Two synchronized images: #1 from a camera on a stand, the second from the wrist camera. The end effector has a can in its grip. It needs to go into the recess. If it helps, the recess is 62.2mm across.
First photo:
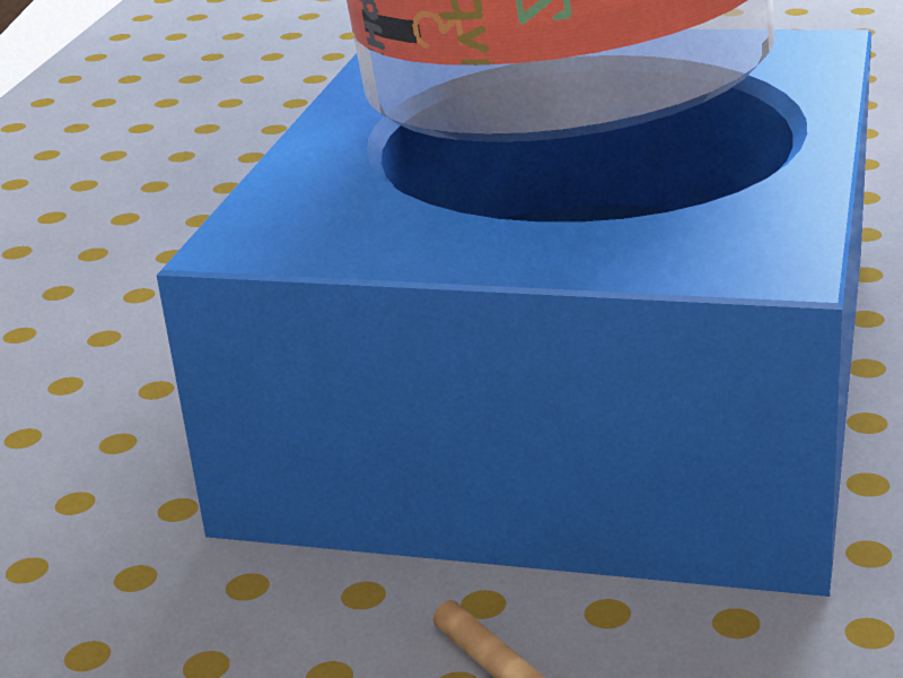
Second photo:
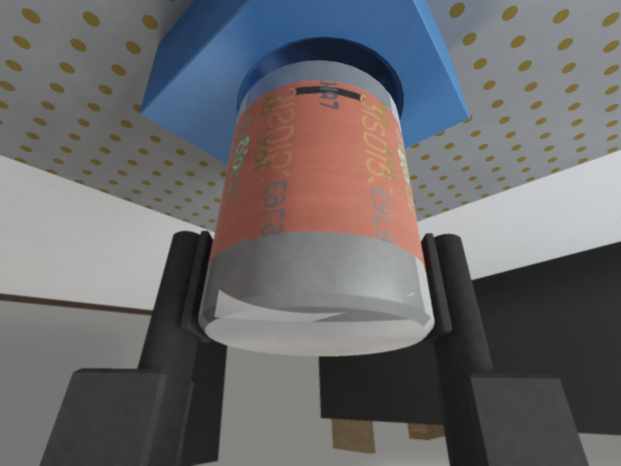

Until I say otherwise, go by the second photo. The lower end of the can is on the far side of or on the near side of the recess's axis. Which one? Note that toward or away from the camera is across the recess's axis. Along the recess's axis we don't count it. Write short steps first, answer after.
The second photo: leading end at (317, 133), recess at (320, 118)
The first photo: leading end at (568, 69), recess at (584, 129)
Let g be the gap along the axis, d the offset away from the second photo's camera, and s the offset to the right in the second photo
s ≈ -1.2 mm
In the second photo it looks 5.5 mm out along the axis: 0.7 g + 0.72 d = 5.5
In the first photo it looks 8.9 mm out along the axis: 0.93 g - 0.27 d + 0.25 s = 8.9
Solving: g = 9.4 mm, d = -1.5 mm
=> Near side

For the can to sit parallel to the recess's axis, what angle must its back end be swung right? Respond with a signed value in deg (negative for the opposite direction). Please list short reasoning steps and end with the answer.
Leading end at (317, 133)
50 mm back along its center line: (316, 248)
If it were straight, that would be at (323, 252)
The difference has a component of 6.8 px left
At about 3.18 px/mm, that's 6.8 / 3.18 = 2.1 mm
Its back end leans asin(2.1 / 50) = 2° that way, so its leading end points right
=> +2

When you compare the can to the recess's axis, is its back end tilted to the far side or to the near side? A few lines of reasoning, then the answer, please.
If it were straight, the can would be seen about 47° from end-on
It's seen about 43° from end-on
Its back end leans 47 - 43 = 4° to the near side, so its leading end points to the far side
=> Near side

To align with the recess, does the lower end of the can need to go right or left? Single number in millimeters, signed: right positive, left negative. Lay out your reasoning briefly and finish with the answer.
Leading end at (317, 133), recess at (320, 118)
Gap along the axis ≈ 9.5 mm
Pushed straight in, it lands at (316, 115)
Its miss has a component of 3.1 px left
Scale that way ≈ 2.48 px/mm
Offset = 3.1 / 2.48 = 1.2 mm
=> +1.2
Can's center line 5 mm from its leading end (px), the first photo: (564, 36)
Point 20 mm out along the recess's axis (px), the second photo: (322, 157)
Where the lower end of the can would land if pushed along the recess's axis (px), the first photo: (571, 129)

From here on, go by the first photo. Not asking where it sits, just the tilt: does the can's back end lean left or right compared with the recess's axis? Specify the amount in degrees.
5 degrees left
